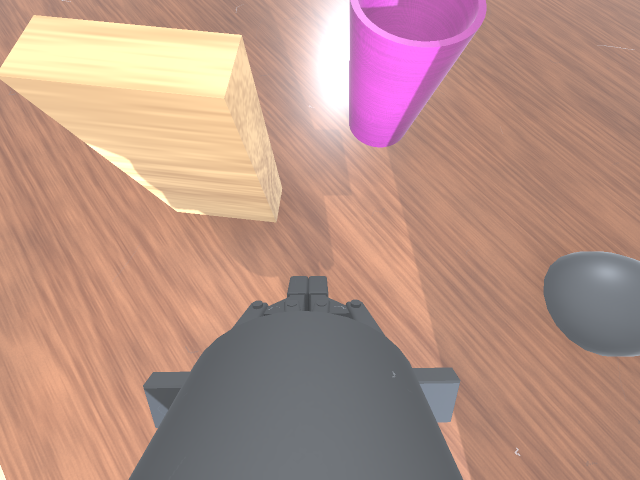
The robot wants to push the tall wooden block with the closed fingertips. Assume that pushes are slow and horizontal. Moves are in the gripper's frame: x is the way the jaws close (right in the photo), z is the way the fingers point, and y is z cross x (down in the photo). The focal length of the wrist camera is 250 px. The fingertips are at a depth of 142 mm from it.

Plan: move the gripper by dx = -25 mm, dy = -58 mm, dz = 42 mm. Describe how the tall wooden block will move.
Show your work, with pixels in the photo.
The push goes from (308, 294) to (271, 182).
In the photo, it goes mostly up.
The center of mass is at (197, 155). Projected to the push's height, it's at (226, 194).
The push's line passes right of the center of mass.
Pushing up, right of the center of mass, turns it counterclockwise.
Answer: It slides, and turns counterclockwise by about 45° (seen from above).

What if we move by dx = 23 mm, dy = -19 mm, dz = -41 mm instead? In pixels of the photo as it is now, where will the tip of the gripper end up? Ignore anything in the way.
(366, 307)
